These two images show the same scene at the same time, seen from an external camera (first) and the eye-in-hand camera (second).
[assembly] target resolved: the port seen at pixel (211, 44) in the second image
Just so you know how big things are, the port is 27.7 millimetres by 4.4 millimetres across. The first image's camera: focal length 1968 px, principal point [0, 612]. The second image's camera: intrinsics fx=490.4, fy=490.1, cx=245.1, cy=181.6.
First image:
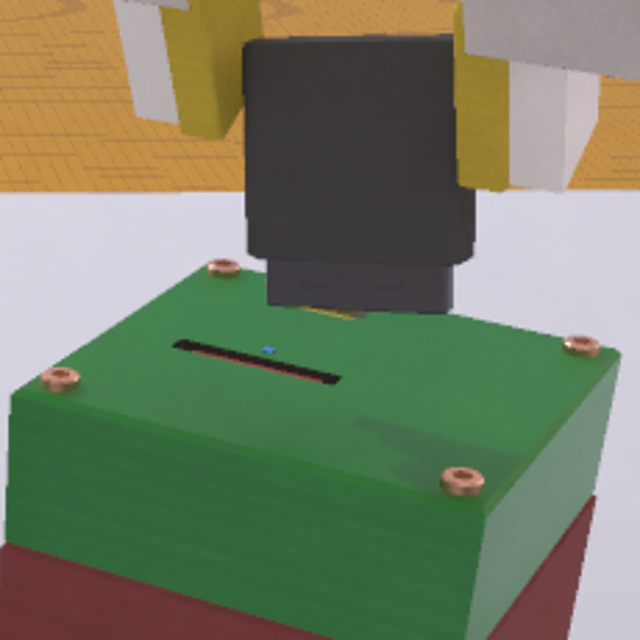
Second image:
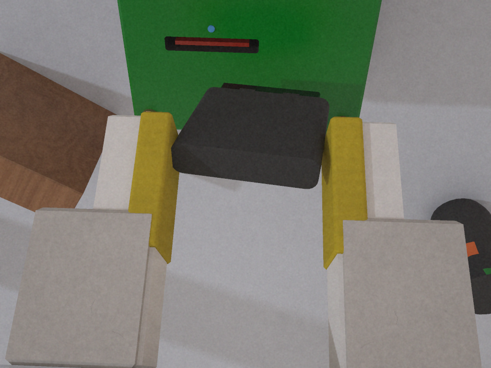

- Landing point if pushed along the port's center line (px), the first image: [345, 402]
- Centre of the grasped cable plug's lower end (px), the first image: [358, 307]
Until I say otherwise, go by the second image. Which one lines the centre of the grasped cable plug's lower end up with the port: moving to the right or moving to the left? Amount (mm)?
18.2 mm left
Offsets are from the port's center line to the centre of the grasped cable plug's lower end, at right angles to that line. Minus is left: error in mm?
18.2 mm
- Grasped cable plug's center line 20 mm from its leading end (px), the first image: [357, 168]
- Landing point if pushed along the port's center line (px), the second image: [270, 68]
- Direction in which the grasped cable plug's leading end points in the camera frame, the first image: [0.07, 0.93, 0.36]
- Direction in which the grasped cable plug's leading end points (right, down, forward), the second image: [0.20, -0.56, 0.80]
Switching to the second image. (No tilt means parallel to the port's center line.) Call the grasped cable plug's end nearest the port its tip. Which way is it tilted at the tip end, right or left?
right
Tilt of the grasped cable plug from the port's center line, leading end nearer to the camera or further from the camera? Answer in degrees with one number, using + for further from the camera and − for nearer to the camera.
4
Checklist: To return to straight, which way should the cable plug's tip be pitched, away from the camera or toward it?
The tip should be pitched 4° toward the camera.
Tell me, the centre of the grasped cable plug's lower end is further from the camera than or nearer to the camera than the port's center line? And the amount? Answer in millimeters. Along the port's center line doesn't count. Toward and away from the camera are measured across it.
5.4 mm further
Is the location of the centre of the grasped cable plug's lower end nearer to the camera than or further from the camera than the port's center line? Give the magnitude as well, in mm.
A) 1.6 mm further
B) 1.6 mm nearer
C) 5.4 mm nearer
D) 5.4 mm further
D
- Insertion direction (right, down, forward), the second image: [0.04, -0.64, 0.77]
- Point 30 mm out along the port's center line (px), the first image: [275, 173]
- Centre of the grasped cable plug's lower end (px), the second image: [270, 93]
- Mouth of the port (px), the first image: [255, 361]
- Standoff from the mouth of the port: 15.0 mm
